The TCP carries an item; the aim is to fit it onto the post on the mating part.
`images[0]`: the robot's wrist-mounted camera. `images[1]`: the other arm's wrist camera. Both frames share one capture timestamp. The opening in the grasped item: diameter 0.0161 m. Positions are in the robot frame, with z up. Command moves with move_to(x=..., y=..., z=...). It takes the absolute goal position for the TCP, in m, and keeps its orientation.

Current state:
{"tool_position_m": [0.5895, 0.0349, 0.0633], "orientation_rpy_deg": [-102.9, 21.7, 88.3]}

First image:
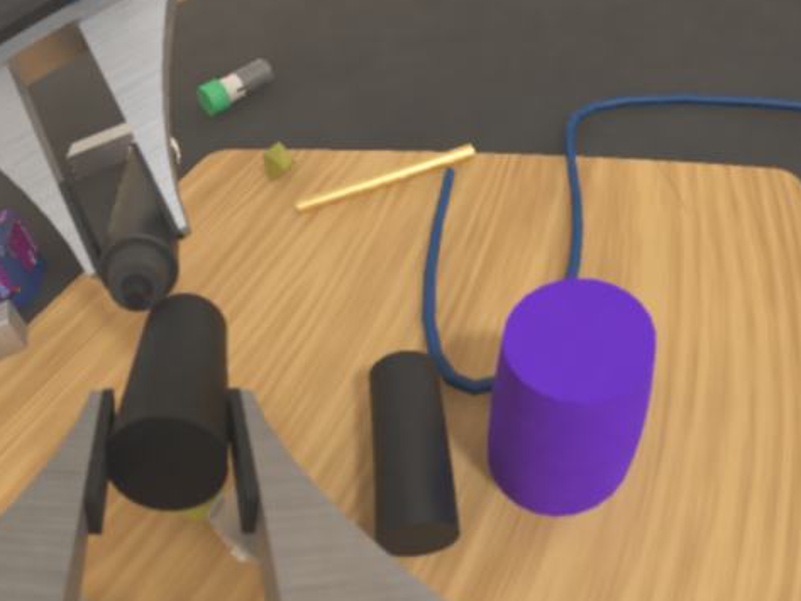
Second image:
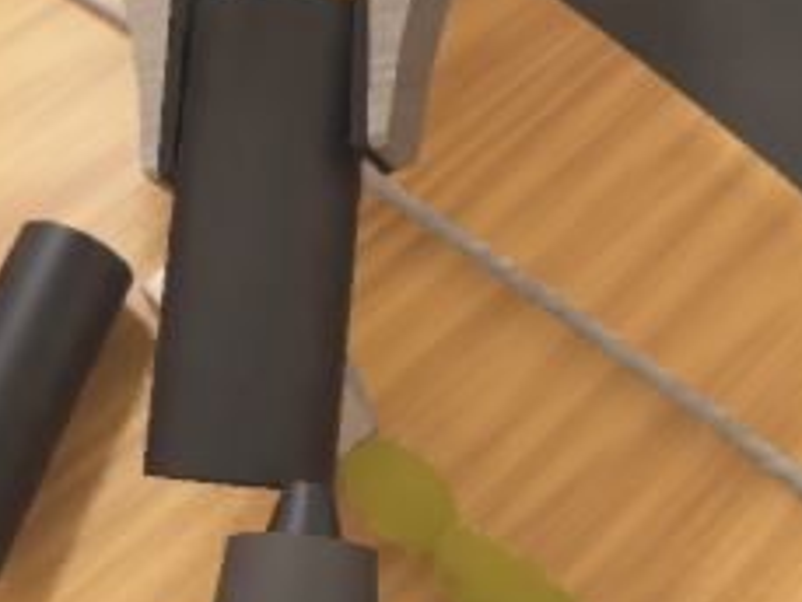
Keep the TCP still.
move_to(x=0.5895, y=0.0349, z=0.0633)
